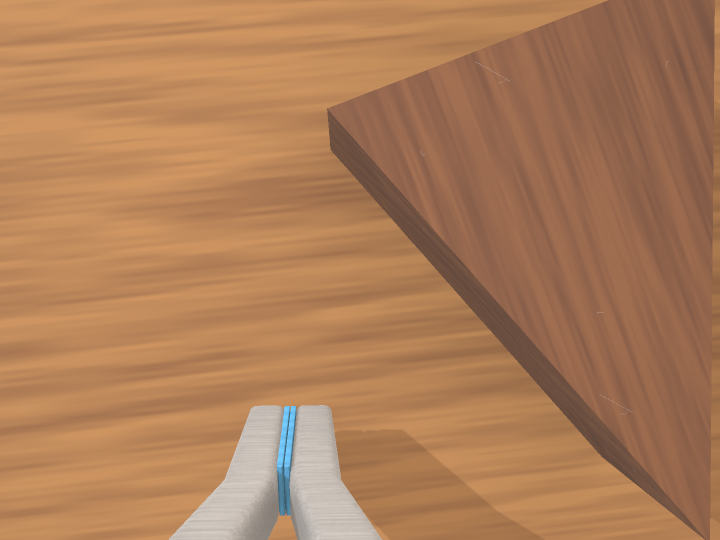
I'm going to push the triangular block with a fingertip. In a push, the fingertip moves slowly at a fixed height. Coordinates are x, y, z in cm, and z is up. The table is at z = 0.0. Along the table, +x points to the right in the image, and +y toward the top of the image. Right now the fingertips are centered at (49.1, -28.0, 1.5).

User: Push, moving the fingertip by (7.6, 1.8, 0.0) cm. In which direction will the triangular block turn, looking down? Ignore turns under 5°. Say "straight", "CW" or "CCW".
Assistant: CCW

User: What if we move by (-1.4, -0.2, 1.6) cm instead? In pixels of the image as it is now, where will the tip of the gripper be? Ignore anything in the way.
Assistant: (208, 469)
